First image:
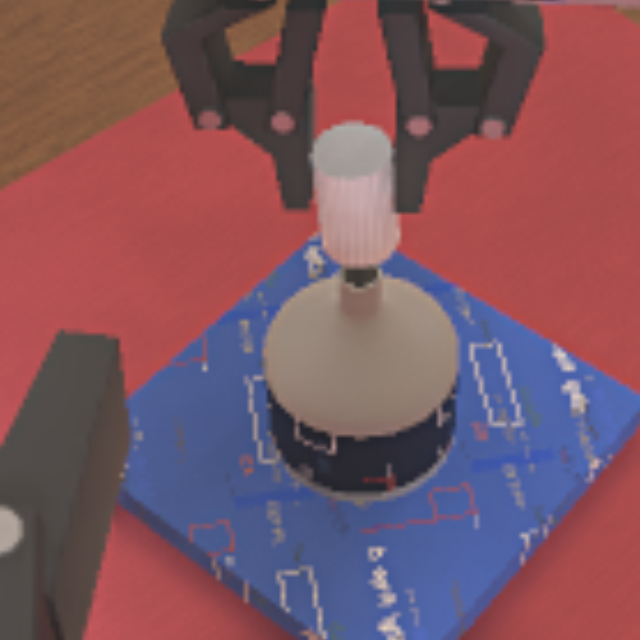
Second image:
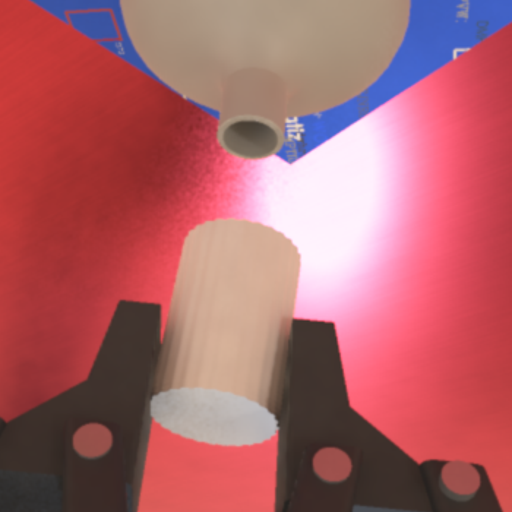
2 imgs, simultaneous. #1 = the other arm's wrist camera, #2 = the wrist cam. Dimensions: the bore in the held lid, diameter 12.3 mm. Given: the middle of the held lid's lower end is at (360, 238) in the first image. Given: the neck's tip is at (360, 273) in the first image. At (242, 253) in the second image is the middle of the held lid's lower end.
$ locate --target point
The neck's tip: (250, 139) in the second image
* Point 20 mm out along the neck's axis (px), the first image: (359, 214)
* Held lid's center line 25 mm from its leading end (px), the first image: (352, 157)
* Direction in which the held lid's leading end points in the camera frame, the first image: [0.04, 0.67, 0.74]
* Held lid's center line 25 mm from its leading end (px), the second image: (215, 404)
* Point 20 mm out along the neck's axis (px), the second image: (239, 244)
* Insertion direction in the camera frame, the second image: [0.08, -0.83, 0.56]
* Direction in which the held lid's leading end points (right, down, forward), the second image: [0.15, -0.82, 0.55]
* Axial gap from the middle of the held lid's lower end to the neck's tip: 17.8 mm
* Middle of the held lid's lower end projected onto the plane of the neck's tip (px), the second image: (251, 162)
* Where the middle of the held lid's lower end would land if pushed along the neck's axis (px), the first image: (361, 291)

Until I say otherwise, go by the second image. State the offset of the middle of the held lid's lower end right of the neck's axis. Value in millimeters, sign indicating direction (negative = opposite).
0.6

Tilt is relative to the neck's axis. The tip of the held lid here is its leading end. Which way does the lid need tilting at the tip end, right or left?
Left

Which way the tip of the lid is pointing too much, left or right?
It points too much to the right.

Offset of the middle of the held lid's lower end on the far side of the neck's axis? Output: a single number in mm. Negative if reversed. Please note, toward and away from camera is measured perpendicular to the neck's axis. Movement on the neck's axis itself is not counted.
5.6

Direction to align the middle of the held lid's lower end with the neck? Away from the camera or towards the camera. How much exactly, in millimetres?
Towards, 5.6 mm
